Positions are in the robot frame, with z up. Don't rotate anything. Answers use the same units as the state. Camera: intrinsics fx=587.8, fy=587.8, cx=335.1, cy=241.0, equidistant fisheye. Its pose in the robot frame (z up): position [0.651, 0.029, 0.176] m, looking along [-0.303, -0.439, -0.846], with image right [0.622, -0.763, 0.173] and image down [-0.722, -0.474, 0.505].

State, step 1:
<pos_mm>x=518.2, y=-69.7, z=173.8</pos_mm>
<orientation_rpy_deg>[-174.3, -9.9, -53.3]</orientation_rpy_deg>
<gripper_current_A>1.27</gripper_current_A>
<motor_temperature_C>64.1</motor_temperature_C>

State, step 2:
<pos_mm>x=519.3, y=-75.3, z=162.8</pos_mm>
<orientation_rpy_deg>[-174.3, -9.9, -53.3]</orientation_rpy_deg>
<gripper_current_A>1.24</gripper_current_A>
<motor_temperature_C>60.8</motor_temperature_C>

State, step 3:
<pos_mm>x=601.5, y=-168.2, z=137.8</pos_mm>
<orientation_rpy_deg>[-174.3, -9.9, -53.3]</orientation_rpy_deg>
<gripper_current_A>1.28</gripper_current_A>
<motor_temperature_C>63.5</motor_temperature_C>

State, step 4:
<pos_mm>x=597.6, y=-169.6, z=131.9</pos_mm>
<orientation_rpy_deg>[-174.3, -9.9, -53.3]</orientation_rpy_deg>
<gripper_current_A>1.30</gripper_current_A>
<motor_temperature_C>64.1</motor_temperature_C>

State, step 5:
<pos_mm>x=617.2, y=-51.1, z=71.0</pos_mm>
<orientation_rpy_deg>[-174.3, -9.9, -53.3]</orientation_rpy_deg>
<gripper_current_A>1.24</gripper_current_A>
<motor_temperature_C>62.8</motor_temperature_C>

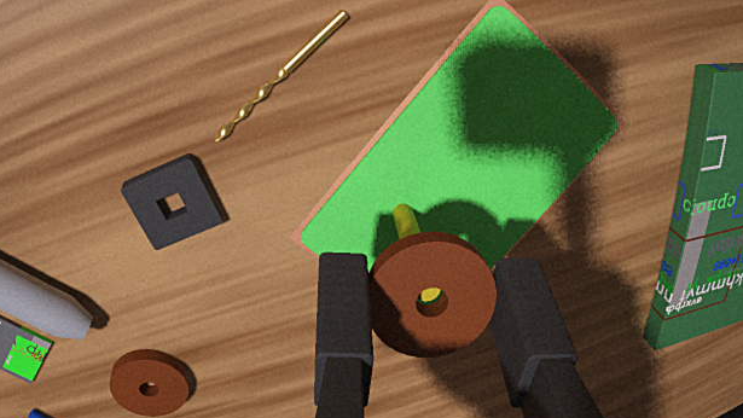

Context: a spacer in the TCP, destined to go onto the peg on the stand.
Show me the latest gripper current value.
1.24 A
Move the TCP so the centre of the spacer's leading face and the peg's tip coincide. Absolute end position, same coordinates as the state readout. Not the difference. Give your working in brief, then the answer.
Now at x=617.2, y=-51.1, z=71.0
Move by x=-0.4, y=-0.5, z=-1.2
x: 617.2 - 0.4 = 616.8
y: -51.1 - 0.5 = -51.6
z: 71.0 - 1.2 = 69.8
Answer: x=616.8, y=-51.6, z=69.8
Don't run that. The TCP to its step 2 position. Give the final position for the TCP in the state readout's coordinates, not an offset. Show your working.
Now at x=617.2, y=-51.1, z=71.0
Move by x=-97.9, y=-24.2, z=91.8
x: 617.2 - 97.9 = 519.3
y: -51.1 - 24.2 = -75.3
z: 71.0 + 91.8 = 162.8
Answer: x=519.3, y=-75.3, z=162.8
